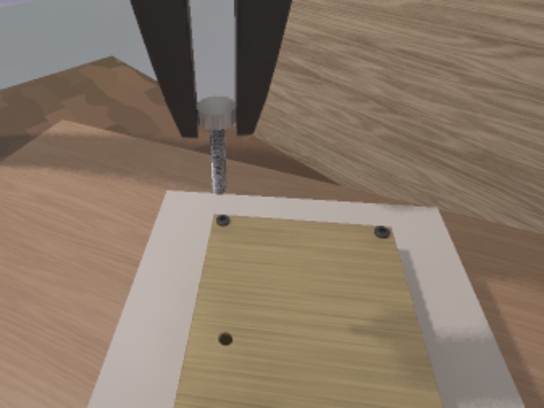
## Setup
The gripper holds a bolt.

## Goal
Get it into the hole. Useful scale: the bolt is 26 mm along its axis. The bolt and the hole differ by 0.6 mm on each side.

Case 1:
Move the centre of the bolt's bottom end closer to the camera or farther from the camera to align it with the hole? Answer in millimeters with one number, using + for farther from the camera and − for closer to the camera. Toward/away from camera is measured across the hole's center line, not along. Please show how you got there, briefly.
Tip at [219, 191], hole at [225, 338]
Gap along the axis ≈ 68.1 mm
Pushed straight in, it lands at [225, 321]
Its miss has a component of 16.5 px farther from the camera
Scale that way ≈ 2.4 px/mm
Offset = 16.5 / 2.4 = 6.9 mm
Answer: -6.9

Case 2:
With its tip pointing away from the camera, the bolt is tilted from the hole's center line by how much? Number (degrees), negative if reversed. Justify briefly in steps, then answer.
If it were straight, the bolt would be seen about 49° from end-on
It's seen about 49° from end-on
Its rear end leans 49 - 49 = 0°
Answer: 0
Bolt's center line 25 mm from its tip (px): [216, 110]
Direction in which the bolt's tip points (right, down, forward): [0.05, 0.76, 0.65]
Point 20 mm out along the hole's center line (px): [224, 309]
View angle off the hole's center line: 28°
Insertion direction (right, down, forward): [0.05, 0.76, 0.65]
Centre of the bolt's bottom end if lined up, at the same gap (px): [220, 207]
